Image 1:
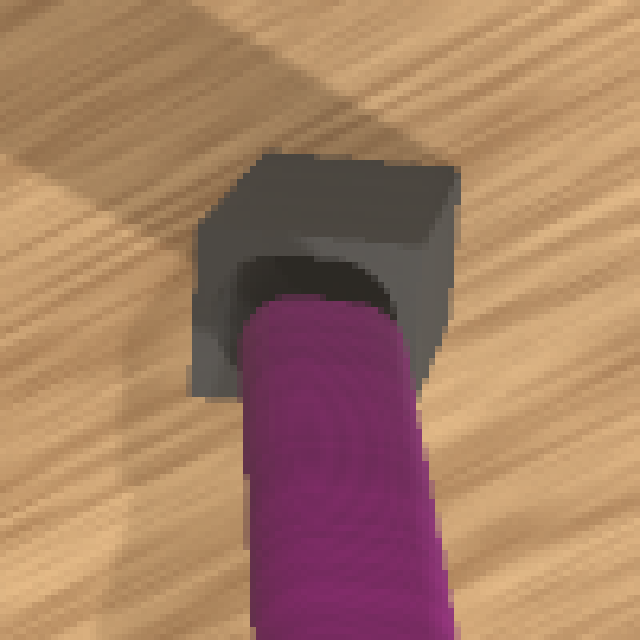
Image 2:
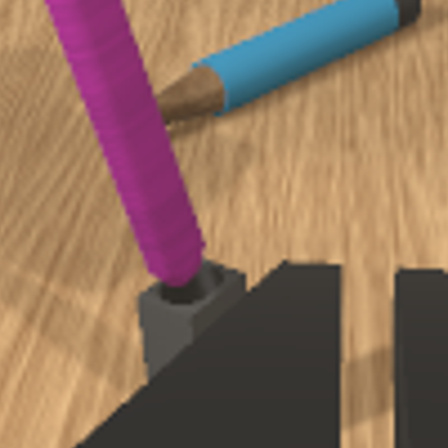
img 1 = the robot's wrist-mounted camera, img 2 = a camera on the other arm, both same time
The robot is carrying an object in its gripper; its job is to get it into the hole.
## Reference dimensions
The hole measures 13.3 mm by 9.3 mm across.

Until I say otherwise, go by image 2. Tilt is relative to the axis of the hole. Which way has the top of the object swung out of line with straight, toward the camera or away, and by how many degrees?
Toward the camera, 2°
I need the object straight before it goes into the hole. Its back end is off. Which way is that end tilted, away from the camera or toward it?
Toward the camera.
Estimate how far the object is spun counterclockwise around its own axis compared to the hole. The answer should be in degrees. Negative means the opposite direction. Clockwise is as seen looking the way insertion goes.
-4
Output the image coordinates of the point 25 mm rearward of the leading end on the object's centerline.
(140, 157)
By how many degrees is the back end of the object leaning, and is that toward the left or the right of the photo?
11°, toward the left.
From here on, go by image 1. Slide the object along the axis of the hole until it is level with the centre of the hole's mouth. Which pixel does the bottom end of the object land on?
(325, 328)
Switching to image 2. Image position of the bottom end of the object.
(183, 274)
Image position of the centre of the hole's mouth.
(191, 284)
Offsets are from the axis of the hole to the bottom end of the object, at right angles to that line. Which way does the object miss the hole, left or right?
left
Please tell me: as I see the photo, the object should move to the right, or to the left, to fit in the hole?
To the right
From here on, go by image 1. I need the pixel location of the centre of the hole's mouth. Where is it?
(304, 322)
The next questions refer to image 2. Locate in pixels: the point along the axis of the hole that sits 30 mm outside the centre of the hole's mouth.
(174, 136)
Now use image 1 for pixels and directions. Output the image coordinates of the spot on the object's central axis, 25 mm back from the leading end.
(334, 458)
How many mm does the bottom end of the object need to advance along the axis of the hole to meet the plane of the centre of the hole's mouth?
3.0 mm
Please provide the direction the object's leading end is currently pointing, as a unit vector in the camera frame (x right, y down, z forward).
[-0.09, -0.50, 0.86]
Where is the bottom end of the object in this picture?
(321, 336)
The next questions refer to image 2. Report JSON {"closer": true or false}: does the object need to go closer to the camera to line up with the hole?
{"closer": false}
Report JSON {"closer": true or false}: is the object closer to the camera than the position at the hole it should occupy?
{"closer": true}
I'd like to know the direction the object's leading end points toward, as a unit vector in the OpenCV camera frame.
[0.18, 0.78, 0.60]
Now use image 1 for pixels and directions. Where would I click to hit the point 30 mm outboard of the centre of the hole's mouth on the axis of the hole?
(252, 408)
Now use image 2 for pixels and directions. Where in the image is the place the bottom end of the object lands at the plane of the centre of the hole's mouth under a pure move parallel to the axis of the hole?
(184, 288)
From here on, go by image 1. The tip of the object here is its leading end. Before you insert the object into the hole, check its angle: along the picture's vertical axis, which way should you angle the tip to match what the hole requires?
Down
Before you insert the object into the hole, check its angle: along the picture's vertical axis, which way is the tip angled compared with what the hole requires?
Up
